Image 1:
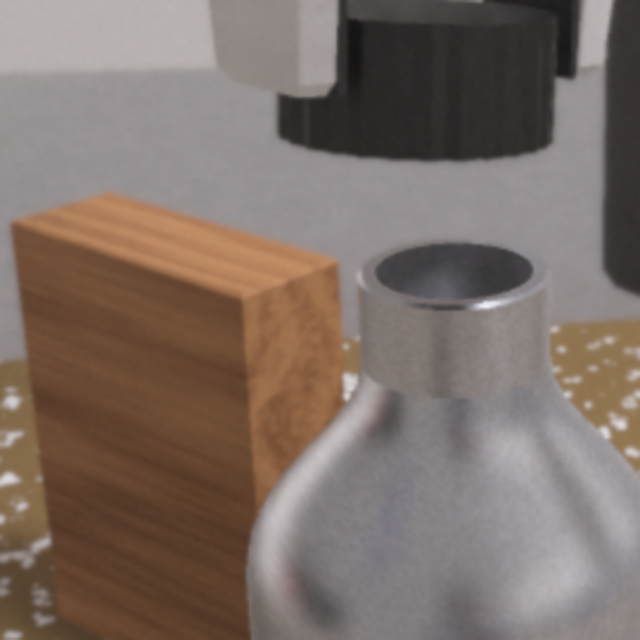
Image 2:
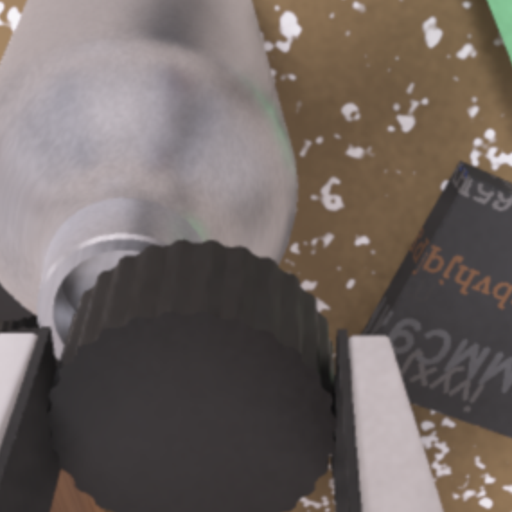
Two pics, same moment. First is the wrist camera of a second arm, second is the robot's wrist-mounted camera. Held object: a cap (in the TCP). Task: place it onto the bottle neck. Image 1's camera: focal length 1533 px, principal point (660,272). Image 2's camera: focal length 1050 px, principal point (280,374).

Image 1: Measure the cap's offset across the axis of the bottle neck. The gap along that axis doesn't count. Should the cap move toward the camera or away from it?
away
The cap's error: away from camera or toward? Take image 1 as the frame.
Toward the camera.
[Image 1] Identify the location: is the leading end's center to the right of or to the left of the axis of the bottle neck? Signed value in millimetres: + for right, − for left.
-3.3
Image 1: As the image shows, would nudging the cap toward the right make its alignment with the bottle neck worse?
No
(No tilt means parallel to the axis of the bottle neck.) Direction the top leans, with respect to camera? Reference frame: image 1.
Away from the camera.
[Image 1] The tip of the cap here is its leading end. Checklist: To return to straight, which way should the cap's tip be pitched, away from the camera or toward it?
The tip should be pitched 6° away from the camera.
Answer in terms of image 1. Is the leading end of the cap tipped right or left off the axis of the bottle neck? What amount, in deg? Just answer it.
2° left
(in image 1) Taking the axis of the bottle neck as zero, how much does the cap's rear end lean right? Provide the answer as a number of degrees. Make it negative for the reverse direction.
2
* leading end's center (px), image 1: (416,135)
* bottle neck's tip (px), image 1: (454,270)
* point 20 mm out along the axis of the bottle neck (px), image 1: (451,75)
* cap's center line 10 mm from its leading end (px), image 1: (418,25)
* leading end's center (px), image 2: (201,355)
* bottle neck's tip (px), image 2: (126,315)
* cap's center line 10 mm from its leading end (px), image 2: (193,422)
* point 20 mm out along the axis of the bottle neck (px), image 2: (119,422)
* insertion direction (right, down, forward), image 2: [-0.09, -0.55, 0.83]
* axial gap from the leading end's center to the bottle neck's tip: 16.6 mm
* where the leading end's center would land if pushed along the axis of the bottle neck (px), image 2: (196,273)
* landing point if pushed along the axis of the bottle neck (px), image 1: (421,303)
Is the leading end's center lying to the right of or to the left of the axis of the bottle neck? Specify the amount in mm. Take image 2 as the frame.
7.6 mm right
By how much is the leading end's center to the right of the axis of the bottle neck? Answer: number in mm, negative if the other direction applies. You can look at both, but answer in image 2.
7.6
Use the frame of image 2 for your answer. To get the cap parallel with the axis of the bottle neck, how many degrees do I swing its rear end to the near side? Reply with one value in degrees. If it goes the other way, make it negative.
4
